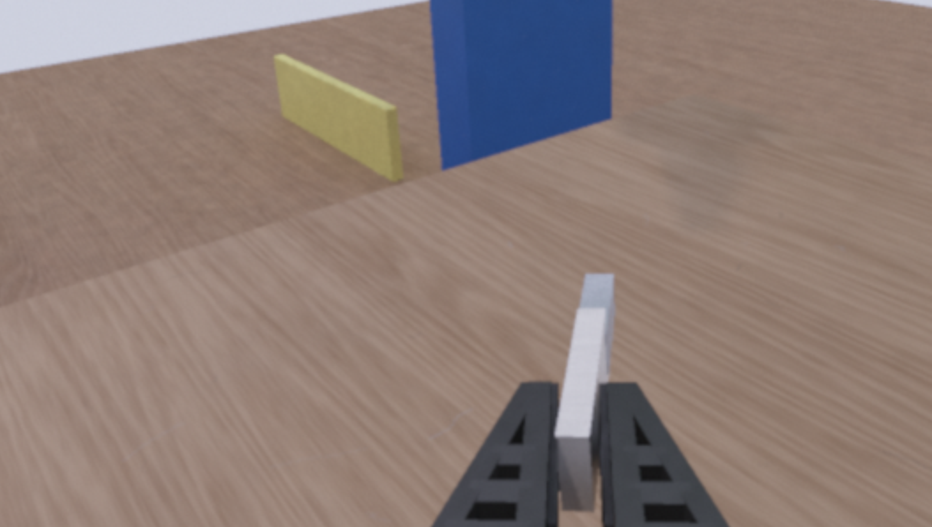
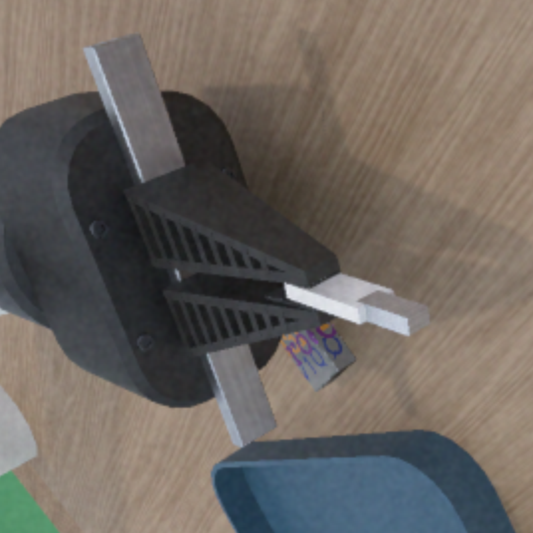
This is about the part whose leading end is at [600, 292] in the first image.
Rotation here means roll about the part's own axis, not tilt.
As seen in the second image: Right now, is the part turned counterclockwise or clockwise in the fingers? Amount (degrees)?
3° clockwise
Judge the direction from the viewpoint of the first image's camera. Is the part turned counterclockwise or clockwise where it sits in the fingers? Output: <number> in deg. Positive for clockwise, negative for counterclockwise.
-3
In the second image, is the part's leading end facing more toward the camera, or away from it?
Toward
